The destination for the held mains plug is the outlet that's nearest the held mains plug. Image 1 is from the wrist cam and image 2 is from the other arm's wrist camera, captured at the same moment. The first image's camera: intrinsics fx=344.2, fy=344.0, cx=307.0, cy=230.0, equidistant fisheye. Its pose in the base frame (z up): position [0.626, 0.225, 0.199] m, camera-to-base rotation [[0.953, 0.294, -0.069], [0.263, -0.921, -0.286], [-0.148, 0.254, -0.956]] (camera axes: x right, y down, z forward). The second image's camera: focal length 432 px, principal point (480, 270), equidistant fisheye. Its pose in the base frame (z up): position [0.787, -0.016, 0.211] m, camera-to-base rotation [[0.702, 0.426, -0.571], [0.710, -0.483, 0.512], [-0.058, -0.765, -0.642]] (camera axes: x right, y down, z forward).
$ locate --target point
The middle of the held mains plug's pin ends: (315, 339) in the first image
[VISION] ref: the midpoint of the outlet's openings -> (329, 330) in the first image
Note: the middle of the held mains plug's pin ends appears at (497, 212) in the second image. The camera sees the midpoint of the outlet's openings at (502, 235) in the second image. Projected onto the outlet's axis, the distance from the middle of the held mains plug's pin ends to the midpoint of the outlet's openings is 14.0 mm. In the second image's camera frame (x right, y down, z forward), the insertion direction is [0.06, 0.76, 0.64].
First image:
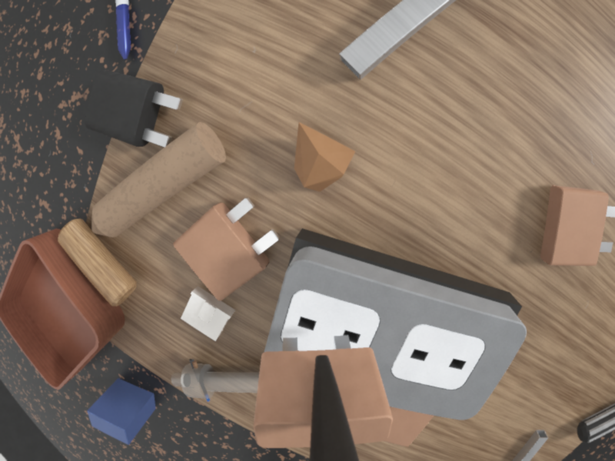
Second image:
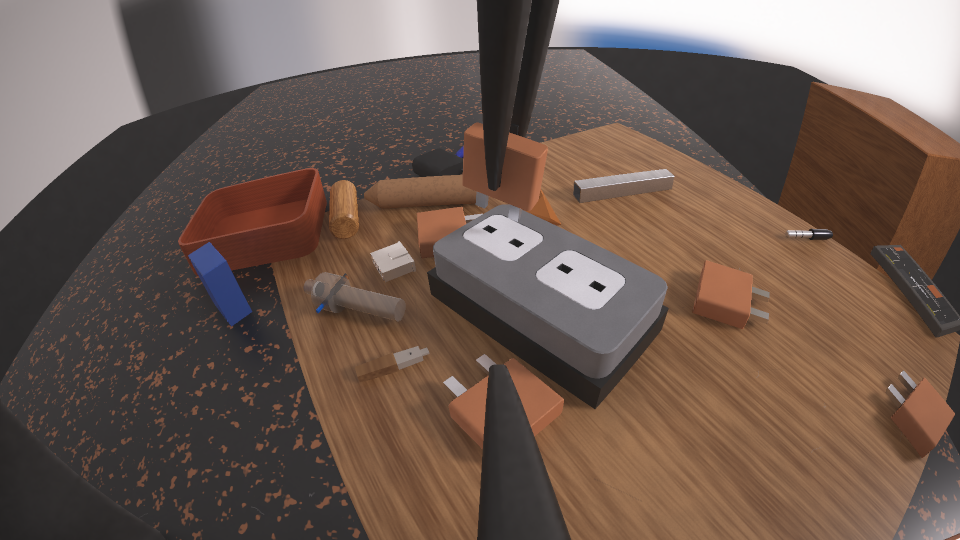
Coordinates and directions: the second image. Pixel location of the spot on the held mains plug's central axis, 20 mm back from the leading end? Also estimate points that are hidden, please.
(500, 185)
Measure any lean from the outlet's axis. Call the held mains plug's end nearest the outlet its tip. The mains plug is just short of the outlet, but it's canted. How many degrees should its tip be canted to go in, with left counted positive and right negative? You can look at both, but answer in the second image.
-7°
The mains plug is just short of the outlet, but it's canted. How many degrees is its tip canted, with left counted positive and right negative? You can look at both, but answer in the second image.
+7°
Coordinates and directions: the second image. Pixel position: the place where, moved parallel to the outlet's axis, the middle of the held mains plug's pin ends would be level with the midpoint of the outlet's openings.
(498, 231)
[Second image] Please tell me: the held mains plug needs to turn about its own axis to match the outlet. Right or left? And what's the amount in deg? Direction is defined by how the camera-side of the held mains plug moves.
16 deg left
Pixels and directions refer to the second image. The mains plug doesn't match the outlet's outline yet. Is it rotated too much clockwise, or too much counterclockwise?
It's rotated too much counterclockwise.
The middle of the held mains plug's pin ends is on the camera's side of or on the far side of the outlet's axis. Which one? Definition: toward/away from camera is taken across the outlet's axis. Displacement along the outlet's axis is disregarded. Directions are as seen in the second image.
Far side
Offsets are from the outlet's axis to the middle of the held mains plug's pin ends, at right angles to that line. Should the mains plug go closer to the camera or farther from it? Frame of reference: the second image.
Closer
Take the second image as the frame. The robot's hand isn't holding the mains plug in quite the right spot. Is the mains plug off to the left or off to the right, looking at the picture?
It's off to the left.
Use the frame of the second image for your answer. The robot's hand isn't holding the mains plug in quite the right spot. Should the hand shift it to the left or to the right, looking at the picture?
It should shift it to the right.
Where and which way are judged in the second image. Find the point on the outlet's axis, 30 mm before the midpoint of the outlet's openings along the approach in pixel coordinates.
(501, 193)
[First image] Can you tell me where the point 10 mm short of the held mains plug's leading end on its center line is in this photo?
(316, 354)
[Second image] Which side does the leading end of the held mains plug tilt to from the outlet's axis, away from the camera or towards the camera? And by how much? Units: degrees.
9 deg away
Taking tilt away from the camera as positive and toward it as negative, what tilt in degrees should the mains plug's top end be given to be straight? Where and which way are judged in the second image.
+9°
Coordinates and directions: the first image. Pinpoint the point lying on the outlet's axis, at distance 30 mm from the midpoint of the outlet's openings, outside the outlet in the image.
(322, 368)
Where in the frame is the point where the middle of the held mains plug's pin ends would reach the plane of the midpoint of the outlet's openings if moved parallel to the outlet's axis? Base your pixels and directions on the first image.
(319, 323)
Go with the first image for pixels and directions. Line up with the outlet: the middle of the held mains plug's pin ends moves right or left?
Right
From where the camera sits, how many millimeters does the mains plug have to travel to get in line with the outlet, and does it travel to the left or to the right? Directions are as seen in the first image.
5.1 mm, to the right
